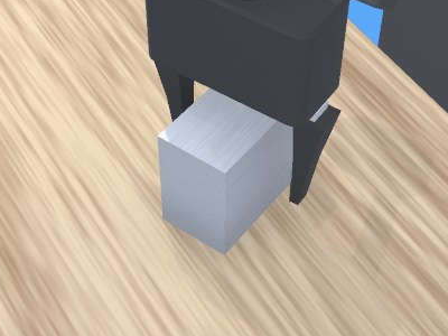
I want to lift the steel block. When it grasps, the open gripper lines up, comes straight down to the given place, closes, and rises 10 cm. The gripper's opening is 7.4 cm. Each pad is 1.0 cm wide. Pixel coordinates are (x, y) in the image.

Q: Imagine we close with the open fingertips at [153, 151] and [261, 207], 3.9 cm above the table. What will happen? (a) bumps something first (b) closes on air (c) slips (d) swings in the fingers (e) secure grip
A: d
